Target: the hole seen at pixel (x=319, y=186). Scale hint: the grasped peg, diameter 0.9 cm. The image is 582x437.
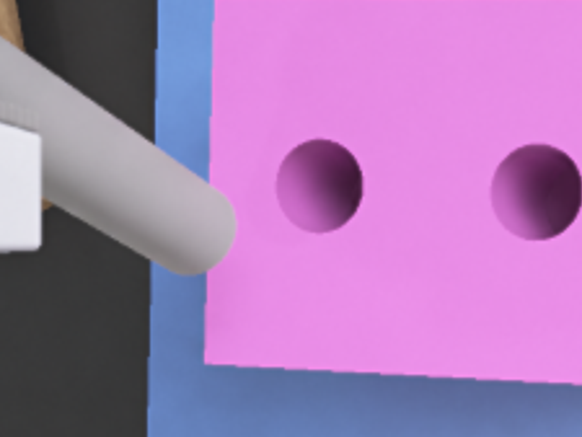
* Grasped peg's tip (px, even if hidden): [198, 233]
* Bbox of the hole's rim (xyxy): [275, 138, 363, 233]
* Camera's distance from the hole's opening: 18.9 cm
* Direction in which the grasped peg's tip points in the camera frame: [0.25, 0.18, 0.95]
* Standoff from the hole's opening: 14 mm
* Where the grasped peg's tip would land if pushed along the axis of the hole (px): [257, 240]

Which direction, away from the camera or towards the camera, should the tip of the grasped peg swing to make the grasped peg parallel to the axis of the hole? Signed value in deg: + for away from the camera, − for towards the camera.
+4

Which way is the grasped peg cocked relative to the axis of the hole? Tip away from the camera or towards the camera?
Towards

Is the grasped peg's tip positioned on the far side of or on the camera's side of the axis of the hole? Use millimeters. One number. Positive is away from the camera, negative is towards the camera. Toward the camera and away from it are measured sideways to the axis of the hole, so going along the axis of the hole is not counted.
+6

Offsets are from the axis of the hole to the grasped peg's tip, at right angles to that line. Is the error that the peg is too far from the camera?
Yes
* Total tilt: 14°
